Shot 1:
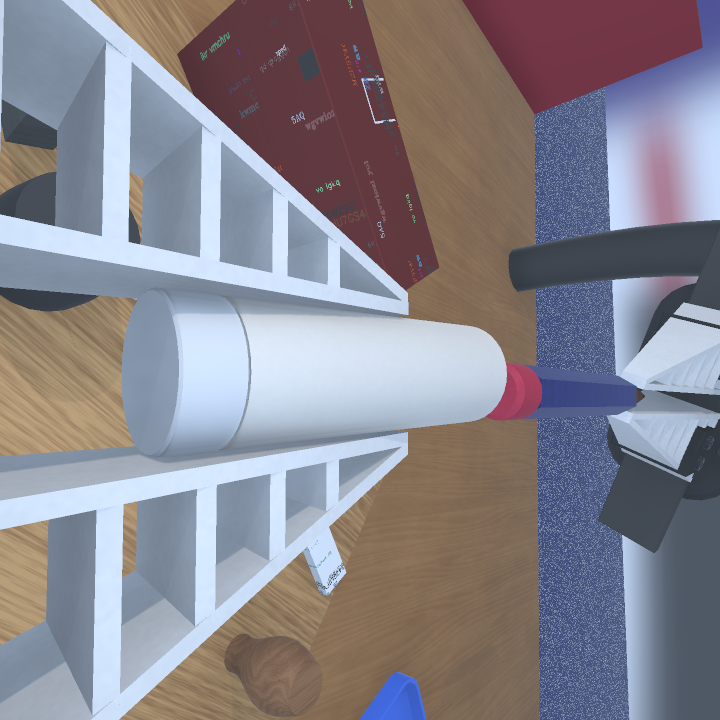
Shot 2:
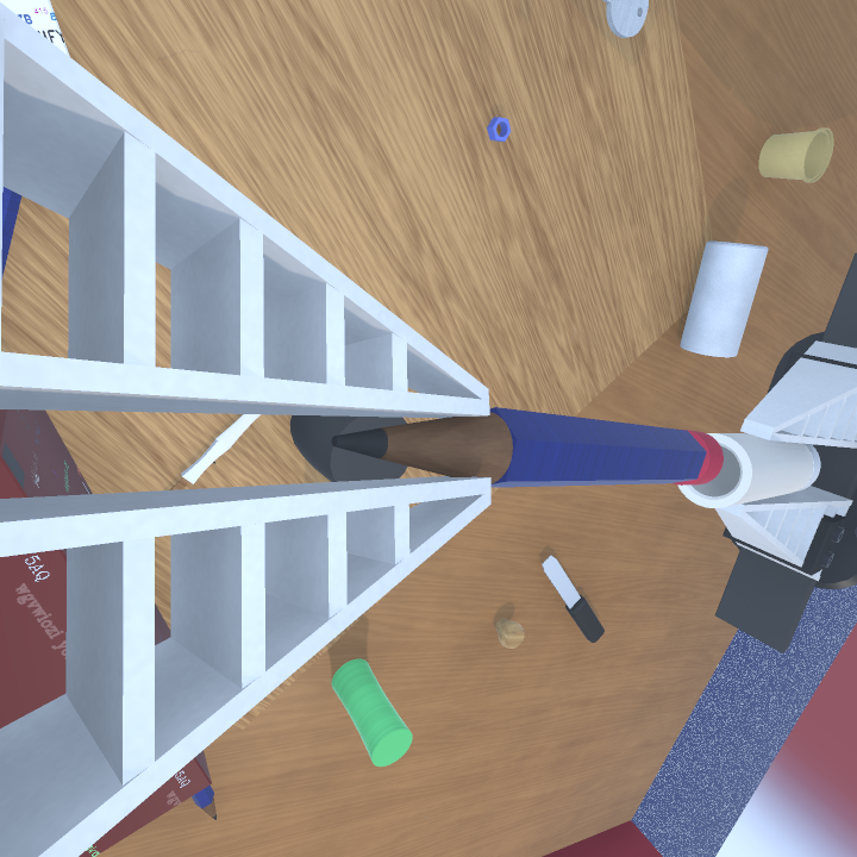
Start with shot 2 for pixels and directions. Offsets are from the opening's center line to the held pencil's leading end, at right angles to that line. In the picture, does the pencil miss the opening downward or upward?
It misses upward in the picture.

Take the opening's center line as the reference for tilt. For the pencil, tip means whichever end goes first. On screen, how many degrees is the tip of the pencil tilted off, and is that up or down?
2.5°, down

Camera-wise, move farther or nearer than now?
Farther
